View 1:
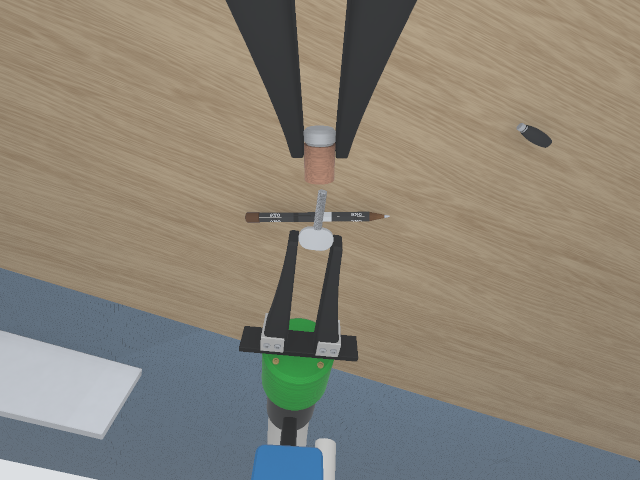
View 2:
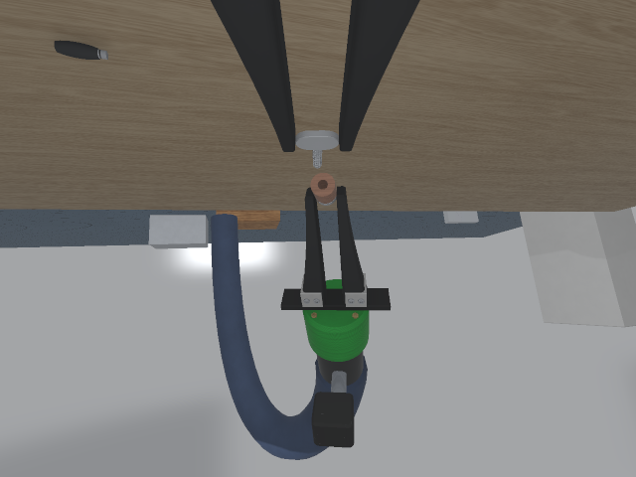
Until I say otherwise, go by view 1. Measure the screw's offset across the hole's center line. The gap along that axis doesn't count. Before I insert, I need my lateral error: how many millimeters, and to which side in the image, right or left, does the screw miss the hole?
2 mm, right
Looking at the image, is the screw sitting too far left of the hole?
No
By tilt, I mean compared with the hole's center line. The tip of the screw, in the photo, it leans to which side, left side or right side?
right
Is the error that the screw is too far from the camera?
Yes
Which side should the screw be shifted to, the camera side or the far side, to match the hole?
The camera side, 9 mm.
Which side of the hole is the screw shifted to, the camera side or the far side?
The far side, 9 mm.
